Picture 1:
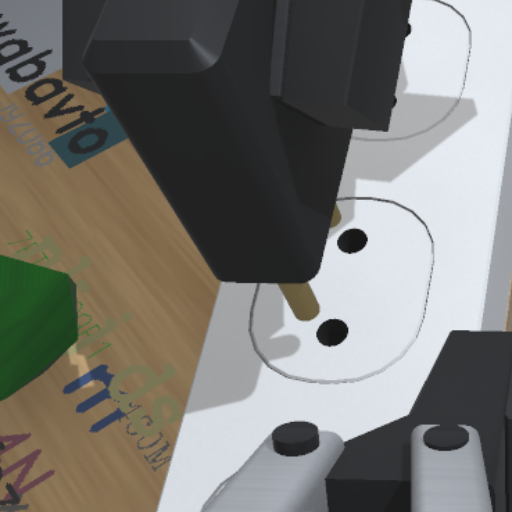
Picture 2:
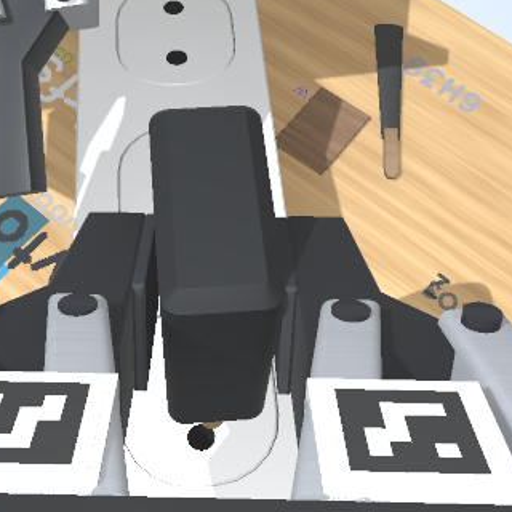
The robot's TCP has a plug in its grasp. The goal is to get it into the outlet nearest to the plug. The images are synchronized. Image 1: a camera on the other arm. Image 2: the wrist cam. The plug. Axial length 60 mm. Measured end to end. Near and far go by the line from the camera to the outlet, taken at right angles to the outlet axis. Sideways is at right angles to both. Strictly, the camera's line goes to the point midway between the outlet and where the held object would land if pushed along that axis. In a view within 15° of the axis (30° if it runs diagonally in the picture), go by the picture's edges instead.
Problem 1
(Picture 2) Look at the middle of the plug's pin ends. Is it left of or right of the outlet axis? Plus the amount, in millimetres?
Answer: 1.9 mm right
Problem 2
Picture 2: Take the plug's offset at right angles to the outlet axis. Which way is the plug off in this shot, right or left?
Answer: It's off to the right.
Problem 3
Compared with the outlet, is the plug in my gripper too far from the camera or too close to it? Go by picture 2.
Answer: It's too far from the camera.
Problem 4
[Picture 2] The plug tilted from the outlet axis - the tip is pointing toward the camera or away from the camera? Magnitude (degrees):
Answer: 3° away
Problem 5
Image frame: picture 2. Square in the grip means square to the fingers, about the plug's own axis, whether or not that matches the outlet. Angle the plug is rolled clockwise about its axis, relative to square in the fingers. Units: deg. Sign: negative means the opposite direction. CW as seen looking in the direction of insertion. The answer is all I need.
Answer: -6
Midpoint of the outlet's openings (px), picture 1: (342, 285)
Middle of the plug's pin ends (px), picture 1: (319, 265)
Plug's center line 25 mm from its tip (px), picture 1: (271, 162)
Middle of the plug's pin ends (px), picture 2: (207, 371)
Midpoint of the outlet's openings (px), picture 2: (198, 392)
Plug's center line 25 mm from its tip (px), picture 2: (209, 312)
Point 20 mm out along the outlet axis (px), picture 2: (197, 345)
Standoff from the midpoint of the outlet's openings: 7.4 mm
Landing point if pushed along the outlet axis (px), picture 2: (207, 388)
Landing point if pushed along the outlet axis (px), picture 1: (331, 288)
